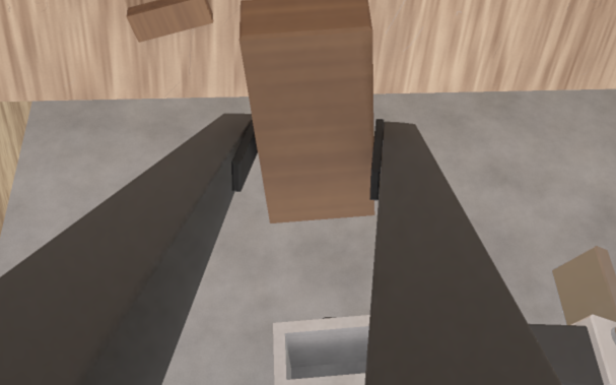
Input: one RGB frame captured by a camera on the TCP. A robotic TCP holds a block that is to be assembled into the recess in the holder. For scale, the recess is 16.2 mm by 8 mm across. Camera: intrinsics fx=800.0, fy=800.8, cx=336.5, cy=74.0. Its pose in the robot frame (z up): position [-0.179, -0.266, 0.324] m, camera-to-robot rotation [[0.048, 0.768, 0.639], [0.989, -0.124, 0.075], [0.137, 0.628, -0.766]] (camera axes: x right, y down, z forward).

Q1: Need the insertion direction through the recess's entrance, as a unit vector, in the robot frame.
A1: [0.99, 0.00, -0.16]
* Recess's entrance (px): (333, 352)
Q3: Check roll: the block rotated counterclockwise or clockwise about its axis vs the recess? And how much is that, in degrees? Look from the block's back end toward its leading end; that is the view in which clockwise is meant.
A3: 0 degrees
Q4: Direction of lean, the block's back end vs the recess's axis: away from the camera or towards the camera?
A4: Away
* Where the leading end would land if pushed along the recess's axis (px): (327, 287)
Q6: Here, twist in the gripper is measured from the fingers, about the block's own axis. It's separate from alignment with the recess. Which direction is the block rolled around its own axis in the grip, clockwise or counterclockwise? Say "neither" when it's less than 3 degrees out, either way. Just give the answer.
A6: Counterclockwise
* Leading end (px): (321, 201)
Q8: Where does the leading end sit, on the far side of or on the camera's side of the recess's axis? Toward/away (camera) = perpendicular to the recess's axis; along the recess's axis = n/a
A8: Far side
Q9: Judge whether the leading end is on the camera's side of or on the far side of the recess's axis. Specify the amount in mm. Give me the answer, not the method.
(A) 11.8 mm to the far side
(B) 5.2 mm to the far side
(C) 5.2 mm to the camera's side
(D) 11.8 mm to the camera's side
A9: A
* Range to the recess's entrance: 14.3 cm
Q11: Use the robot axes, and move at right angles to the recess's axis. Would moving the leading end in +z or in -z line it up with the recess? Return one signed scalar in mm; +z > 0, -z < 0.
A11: 11.7
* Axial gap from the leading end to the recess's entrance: 28.7 mm
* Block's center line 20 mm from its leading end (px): (313, 111)
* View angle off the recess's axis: 22 degrees
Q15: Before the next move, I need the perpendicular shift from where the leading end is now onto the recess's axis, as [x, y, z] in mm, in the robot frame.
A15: [1.9, -0.6, 11.7]
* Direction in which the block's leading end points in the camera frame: [0.04, 0.71, 0.70]
